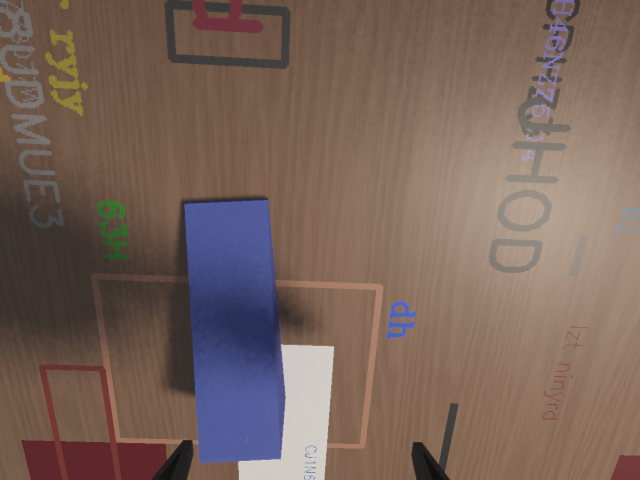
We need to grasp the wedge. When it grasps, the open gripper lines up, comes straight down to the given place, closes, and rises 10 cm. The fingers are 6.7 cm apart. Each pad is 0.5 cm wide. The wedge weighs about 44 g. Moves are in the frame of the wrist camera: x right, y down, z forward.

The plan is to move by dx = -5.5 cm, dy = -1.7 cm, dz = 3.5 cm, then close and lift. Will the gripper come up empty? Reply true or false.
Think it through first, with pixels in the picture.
Open fingertips: [75, 359] and [251, 361]
Their height above the table: 1.2 cm
Way in: a finger hits the wedge at [254, 390].
Answer: true
